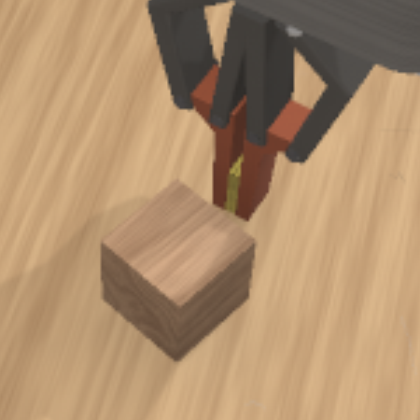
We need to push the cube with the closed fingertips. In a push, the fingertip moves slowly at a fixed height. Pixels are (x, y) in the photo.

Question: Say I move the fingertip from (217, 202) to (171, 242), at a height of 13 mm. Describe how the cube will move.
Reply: It slides, and turns counterclockwise by about 20° (seen from above).
